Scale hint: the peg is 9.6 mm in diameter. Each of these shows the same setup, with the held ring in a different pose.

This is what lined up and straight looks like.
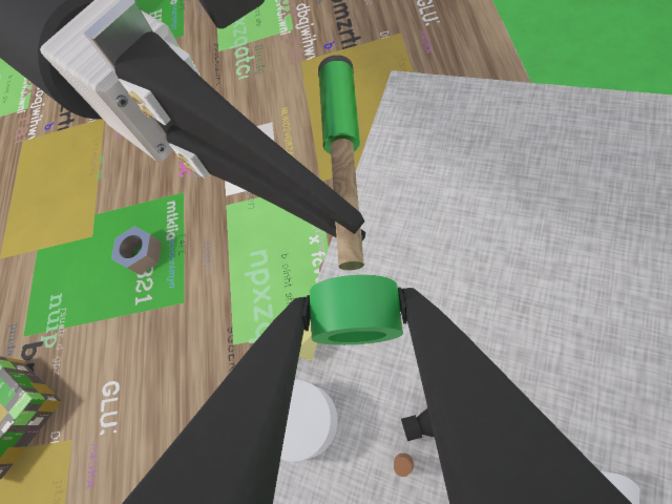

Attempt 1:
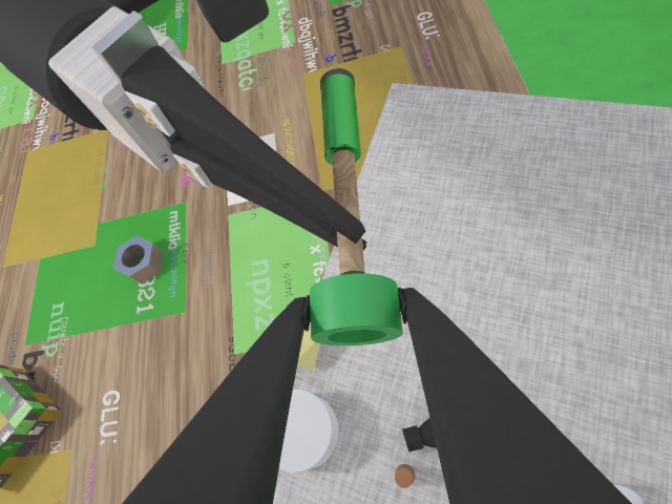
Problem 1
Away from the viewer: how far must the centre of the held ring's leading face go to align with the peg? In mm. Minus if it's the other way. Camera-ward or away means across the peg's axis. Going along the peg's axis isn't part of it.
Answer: 2.6
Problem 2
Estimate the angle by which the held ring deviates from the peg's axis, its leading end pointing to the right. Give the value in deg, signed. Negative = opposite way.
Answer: 0
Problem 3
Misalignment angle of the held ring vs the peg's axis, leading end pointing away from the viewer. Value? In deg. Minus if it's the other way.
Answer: 0
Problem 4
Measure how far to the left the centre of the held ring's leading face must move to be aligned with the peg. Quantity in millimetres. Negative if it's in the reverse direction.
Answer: -0.2
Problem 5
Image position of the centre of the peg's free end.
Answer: (352, 275)

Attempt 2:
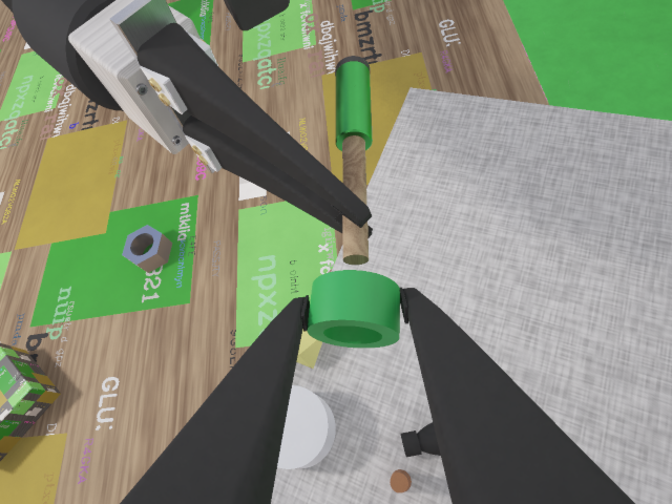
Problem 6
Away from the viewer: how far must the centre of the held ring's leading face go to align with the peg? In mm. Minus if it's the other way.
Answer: -2.9
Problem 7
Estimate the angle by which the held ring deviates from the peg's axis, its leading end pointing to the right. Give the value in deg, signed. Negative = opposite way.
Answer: 4
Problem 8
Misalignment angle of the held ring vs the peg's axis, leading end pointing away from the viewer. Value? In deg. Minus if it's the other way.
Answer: 3
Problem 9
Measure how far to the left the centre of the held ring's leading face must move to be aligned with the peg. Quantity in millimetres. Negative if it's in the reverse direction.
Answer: -0.2
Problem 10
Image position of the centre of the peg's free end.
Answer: (355, 260)

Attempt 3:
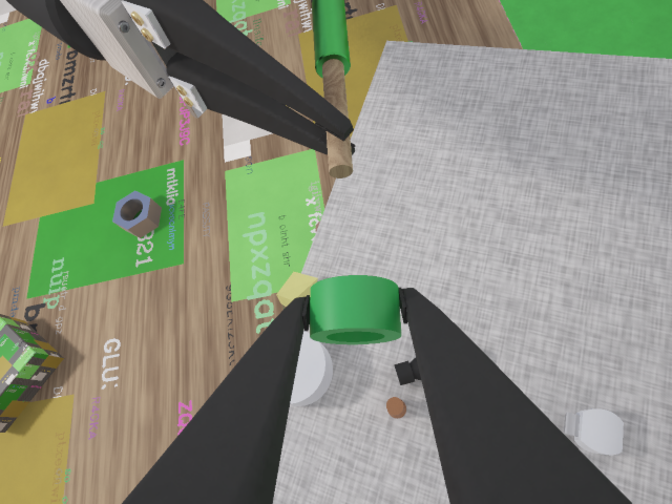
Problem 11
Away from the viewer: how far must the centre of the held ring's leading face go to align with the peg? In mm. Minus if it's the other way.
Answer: -5.1
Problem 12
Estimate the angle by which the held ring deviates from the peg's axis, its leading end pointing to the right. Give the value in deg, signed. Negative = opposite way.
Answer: 3
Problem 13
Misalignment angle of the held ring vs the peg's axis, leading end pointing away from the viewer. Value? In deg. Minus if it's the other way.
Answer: 0
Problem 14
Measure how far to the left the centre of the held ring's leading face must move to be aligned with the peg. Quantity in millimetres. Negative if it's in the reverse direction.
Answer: 1.4
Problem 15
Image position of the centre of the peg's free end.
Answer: (341, 171)

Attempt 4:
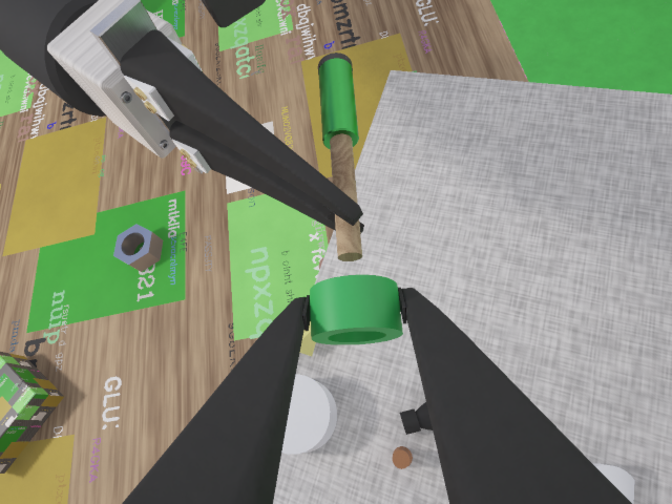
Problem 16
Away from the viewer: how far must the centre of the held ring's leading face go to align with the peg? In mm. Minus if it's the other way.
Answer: 2.9
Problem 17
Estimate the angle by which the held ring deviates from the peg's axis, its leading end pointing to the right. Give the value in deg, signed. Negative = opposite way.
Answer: 0
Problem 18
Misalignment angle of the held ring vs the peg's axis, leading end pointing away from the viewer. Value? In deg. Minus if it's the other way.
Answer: 0
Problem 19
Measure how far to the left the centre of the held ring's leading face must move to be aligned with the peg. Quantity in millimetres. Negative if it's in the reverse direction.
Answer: 0.2
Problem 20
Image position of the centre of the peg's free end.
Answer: (350, 257)

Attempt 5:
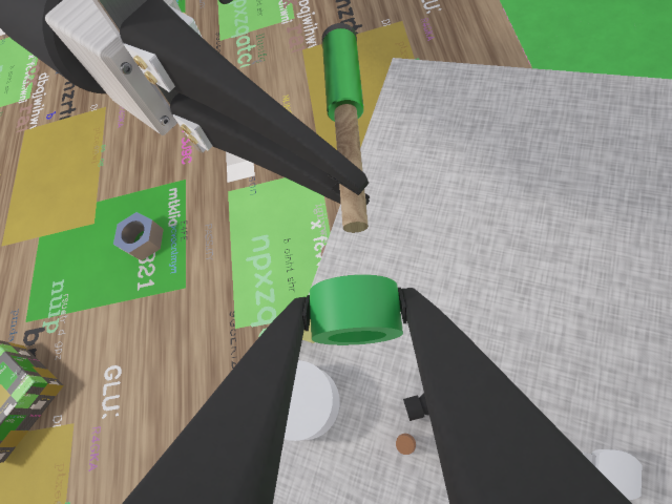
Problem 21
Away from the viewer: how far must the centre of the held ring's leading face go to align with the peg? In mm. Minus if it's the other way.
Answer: -4.5
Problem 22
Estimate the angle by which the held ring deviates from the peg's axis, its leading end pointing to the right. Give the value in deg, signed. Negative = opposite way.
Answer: 0
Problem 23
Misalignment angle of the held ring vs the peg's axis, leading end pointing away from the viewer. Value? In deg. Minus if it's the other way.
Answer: 0
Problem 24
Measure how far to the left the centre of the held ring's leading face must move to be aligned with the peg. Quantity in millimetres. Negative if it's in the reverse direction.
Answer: -2.8
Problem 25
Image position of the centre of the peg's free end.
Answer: (355, 227)

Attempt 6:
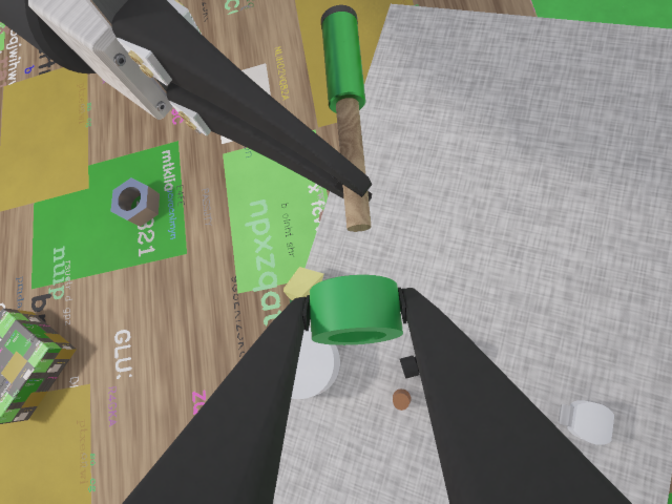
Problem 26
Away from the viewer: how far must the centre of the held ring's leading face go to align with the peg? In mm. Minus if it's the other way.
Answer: 4.8
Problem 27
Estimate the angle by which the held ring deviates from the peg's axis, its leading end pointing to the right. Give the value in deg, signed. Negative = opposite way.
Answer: 0
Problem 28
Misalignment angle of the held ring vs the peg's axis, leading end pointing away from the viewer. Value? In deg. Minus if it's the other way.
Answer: 8
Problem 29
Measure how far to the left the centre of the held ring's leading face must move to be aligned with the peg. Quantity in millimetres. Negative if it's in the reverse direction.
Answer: -4.3
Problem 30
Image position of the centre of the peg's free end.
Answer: (359, 228)

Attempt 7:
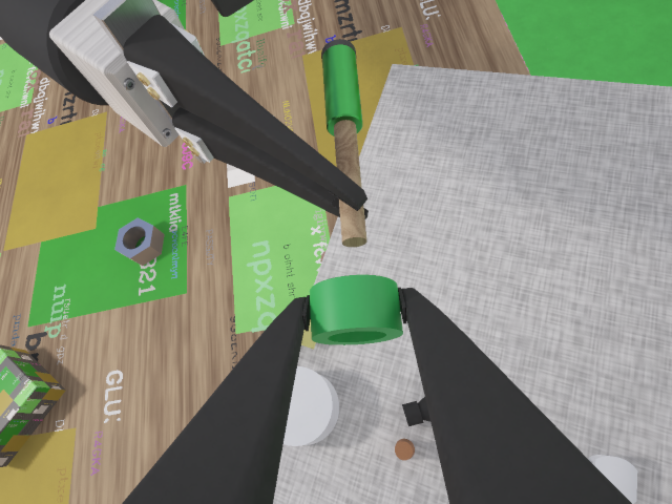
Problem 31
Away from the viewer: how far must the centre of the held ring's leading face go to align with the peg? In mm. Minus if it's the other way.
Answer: 0.5
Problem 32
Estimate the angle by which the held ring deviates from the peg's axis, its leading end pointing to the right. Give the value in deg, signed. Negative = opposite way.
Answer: 0
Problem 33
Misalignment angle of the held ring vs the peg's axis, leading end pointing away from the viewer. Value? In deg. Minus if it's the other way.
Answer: 0
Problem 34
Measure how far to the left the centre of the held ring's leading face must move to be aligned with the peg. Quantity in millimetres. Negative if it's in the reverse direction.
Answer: -1.9
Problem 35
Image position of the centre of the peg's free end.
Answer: (354, 242)
